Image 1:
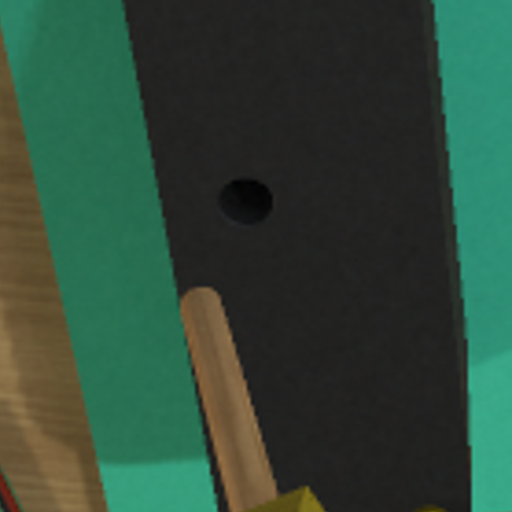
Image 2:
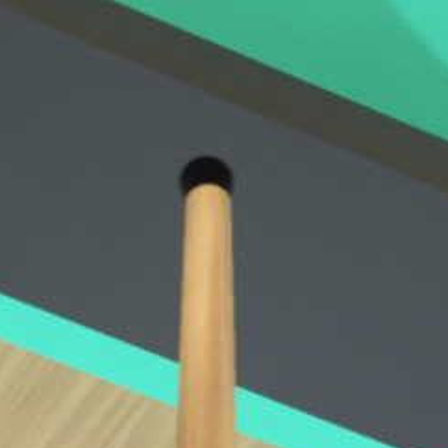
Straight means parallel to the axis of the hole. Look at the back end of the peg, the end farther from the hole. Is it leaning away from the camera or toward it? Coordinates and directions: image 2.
Away
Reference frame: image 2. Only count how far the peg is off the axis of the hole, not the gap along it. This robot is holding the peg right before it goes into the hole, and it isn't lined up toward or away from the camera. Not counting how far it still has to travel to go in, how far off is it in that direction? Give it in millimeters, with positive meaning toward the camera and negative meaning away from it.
+3.6 mm
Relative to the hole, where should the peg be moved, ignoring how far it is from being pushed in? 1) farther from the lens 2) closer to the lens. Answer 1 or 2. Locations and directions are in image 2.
1
